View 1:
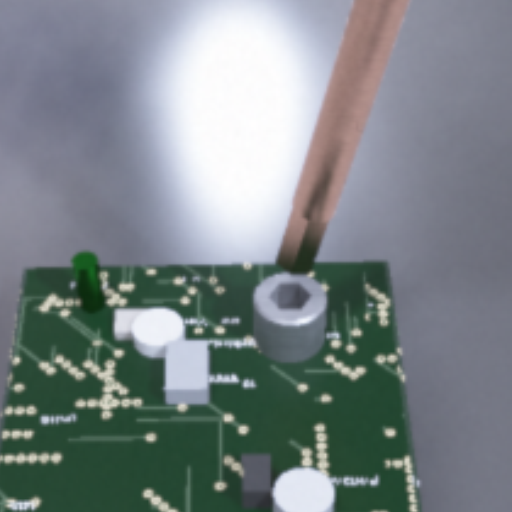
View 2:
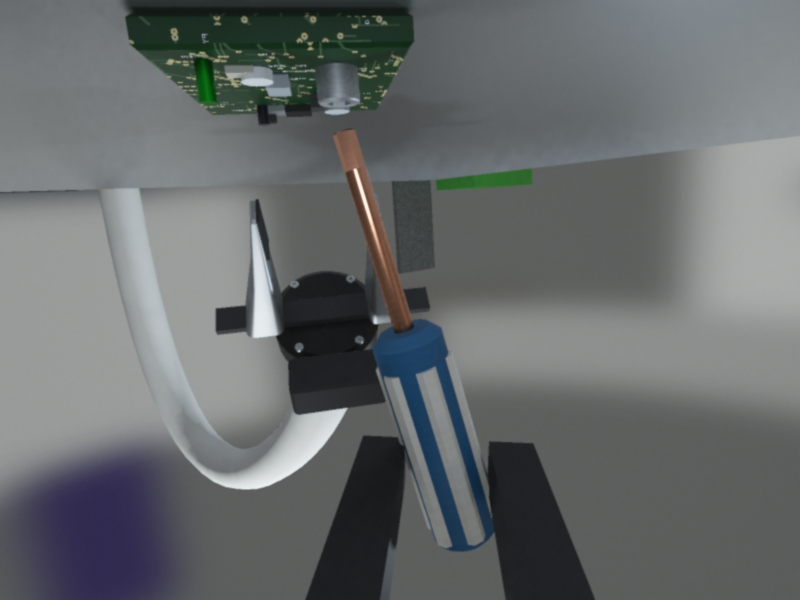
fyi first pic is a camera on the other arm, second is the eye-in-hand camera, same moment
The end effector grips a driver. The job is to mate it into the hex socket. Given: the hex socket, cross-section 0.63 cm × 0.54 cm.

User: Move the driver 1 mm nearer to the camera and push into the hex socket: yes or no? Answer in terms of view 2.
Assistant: No. Swing the driver's back end 13 deg to the left, pivoting on its tip. Roll it 14 deg clockwise, as seen from its back end. Then make that move, and guide it straight in.
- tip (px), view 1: (294, 263)
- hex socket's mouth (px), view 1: (290, 296)
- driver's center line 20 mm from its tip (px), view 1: (334, 142)
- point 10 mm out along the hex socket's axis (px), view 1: (291, 242)
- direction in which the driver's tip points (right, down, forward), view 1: [-0.22, 0.55, 0.81]
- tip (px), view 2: (343, 131)
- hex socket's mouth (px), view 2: (339, 103)
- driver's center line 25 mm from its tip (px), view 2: (371, 224)
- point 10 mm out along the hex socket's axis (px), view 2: (342, 144)
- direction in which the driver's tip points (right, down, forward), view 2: [-0.28, -0.93, -0.24]
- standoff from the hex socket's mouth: 7 mm
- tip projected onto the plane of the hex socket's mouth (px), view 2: (341, 104)
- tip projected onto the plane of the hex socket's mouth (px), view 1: (293, 299)
